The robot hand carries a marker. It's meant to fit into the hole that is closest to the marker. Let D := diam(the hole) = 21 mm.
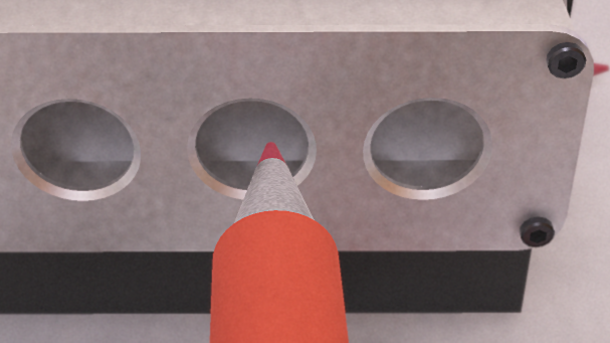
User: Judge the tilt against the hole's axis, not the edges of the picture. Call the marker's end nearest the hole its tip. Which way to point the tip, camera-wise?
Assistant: Toward the camera.

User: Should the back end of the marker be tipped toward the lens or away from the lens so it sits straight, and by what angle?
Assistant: Away from the lens, 5°

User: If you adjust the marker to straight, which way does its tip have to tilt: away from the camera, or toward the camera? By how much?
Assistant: Toward the camera, 5 degrees

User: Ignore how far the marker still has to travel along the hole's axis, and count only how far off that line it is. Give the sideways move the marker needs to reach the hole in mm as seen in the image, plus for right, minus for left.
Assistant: -3.4 mm

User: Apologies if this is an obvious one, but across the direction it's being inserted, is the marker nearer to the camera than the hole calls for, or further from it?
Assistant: nearer

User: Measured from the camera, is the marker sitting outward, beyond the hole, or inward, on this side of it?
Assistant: Inward

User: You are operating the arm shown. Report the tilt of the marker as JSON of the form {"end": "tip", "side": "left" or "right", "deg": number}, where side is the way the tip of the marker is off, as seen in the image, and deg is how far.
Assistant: {"end": "tip", "side": "left", "deg": 2}

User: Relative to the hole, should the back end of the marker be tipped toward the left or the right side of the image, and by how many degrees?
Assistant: Toward the left side, 2 degrees

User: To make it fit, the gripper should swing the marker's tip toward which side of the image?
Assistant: Right
